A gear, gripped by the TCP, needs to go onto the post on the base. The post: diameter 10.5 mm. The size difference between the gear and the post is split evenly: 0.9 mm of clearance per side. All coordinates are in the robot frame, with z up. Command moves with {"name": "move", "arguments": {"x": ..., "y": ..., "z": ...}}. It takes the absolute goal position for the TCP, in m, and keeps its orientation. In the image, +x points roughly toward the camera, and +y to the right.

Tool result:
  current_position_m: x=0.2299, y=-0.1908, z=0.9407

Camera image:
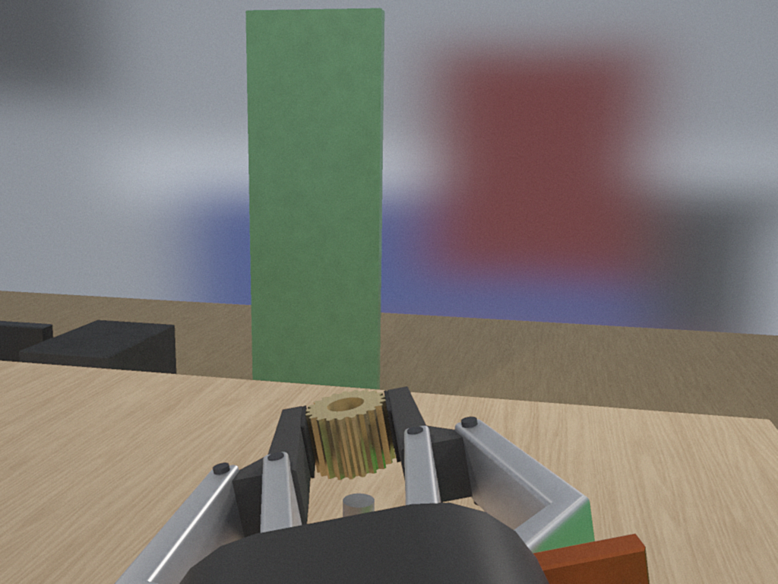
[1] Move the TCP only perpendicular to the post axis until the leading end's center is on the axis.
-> {"name": "move", "arguments": {"x": 0.2356, "y": -0.1903, "z": 0.9407}}
